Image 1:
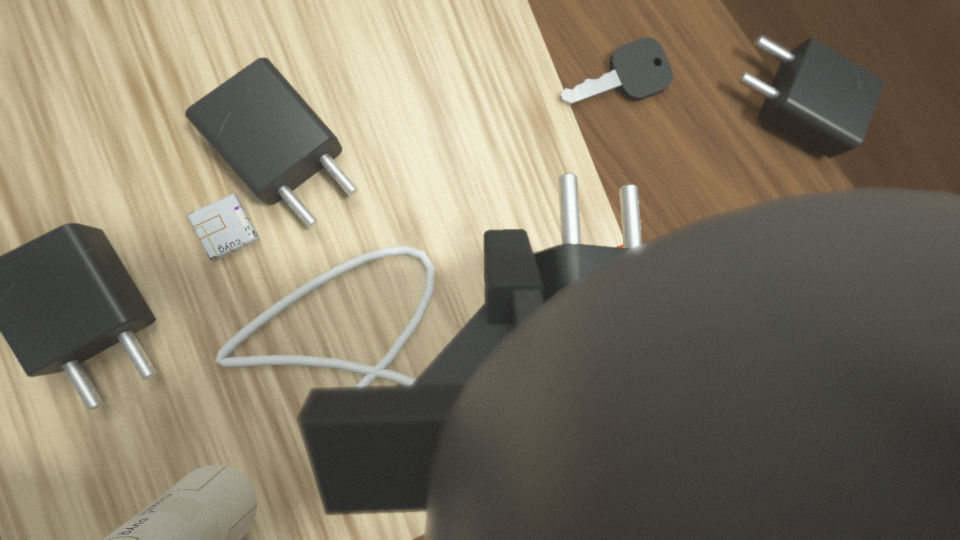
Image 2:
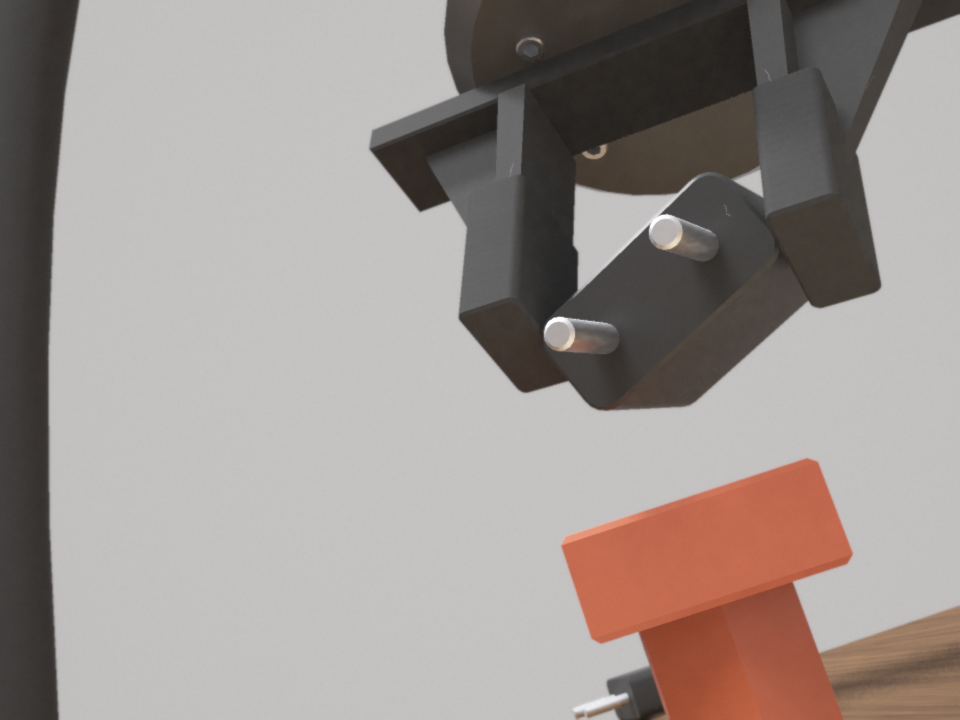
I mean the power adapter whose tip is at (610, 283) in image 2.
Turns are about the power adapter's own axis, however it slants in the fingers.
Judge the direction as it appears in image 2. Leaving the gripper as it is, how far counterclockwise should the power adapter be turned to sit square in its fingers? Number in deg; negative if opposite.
-26
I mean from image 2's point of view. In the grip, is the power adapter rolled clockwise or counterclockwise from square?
counterclockwise
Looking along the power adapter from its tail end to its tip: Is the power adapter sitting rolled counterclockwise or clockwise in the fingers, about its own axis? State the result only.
clockwise
